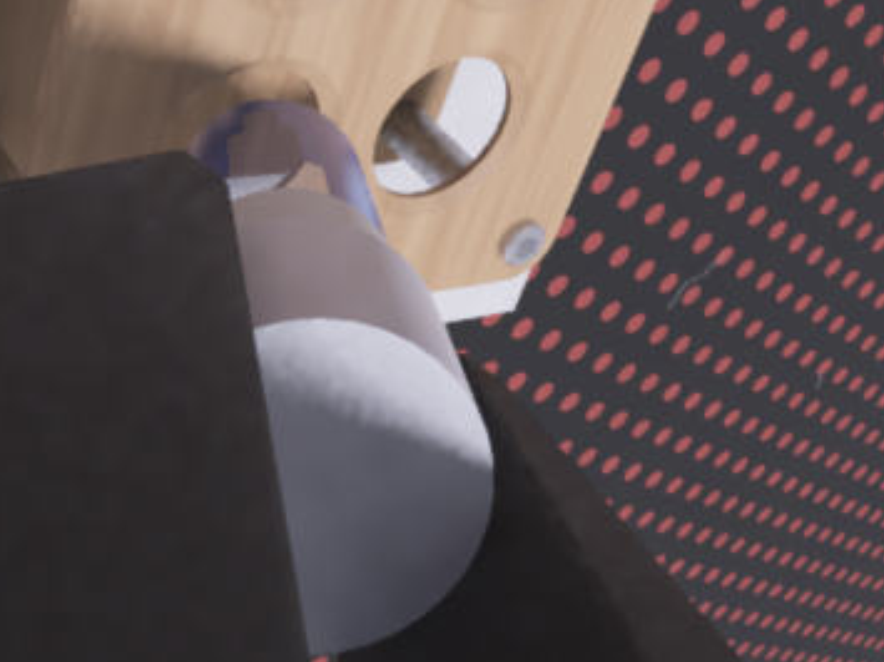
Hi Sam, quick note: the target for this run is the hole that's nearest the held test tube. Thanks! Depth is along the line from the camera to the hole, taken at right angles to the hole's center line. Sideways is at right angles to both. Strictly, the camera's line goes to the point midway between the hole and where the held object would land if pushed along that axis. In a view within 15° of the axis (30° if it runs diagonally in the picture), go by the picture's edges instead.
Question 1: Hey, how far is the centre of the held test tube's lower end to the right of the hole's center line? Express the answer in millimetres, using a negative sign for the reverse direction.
-0.3
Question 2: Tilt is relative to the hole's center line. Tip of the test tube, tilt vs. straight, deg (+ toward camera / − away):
-34°
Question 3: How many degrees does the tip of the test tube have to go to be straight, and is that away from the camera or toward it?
34°, toward the camera
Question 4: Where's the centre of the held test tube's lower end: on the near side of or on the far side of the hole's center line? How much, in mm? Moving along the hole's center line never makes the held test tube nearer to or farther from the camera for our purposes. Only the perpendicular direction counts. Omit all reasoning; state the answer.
near side, 1.1 mm
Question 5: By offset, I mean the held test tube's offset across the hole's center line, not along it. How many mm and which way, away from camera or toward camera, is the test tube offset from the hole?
1.1 mm toward the camera.
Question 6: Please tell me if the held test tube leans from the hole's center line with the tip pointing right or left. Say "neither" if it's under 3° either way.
right
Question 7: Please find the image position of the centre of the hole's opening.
x=246, y=151
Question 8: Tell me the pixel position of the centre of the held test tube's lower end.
x=270, y=186
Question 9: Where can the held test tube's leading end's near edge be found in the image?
x=224, y=118
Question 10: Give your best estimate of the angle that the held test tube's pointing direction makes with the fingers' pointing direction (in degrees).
6°
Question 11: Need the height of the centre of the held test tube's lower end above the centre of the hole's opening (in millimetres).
5.2 mm
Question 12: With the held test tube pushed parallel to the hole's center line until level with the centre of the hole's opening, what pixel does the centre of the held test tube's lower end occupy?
x=236, y=147
